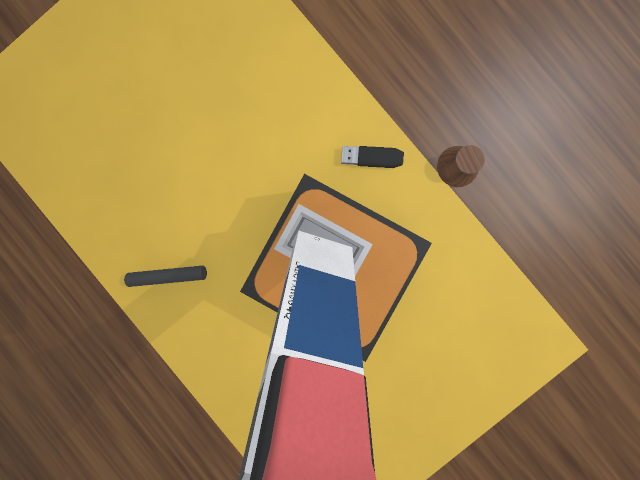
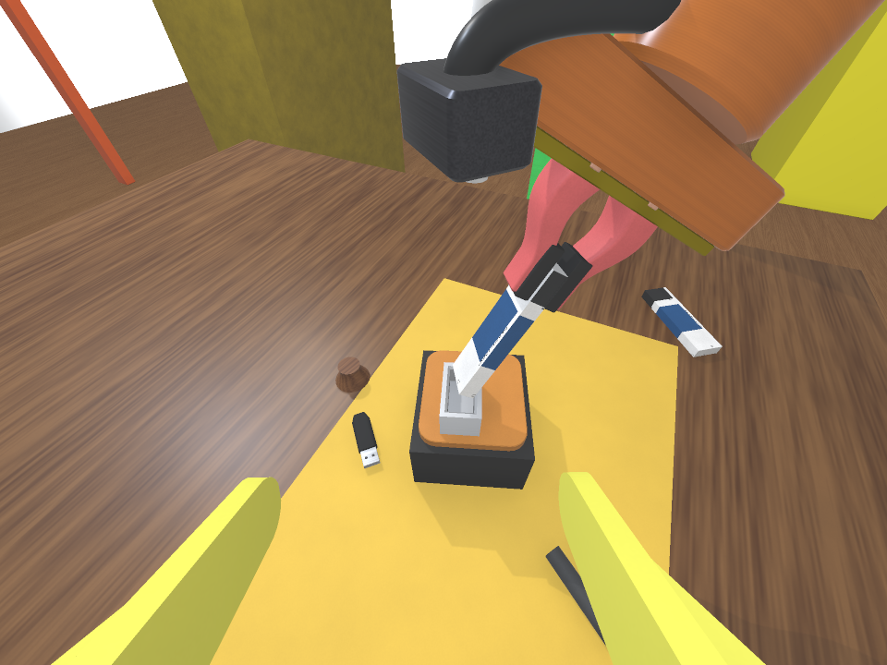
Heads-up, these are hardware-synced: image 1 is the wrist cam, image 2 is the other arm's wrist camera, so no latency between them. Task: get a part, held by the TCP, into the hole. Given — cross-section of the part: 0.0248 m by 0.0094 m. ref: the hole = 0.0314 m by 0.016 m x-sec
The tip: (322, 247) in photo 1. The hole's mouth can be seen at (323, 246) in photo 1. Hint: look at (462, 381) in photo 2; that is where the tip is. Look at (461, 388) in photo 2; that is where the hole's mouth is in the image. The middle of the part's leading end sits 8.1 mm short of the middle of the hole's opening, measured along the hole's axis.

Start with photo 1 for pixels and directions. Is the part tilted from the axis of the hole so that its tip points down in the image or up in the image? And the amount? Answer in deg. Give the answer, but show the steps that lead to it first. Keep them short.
Tip at (322, 247)
50 mm back along its center line: (315, 337)
If it were straight, that would be at (317, 251)
The difference has a component of 90.4 px down in the image
At about 3.5 px/mm, that's 90.4 / 3.5 = 25.8 mm
Its tail end leans asin(25.8 / 50) = 31° that way, so its tip points up in the image
Answer: Up, 31°

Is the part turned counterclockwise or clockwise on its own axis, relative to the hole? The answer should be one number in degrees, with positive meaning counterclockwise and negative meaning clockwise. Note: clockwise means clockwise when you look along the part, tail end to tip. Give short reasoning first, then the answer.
Across its tip, its midline runs from (295, 239) to (348, 255)
Matched to the hole, that would run from (297, 235) to (346, 258)
So it's rolled about 9° counterclockwise
Answer: +9
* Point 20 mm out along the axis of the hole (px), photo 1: (321, 247)
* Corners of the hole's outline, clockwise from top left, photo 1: (302, 216), (360, 247), (343, 277), (286, 245)
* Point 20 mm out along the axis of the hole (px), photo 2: (462, 369)
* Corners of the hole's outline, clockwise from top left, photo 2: (450, 367), (474, 369), (474, 411), (447, 410)
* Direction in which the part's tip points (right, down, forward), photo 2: [-0.47, 0.73, 0.49]
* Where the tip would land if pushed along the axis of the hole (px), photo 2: (461, 388)
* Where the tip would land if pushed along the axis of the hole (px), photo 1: (322, 246)
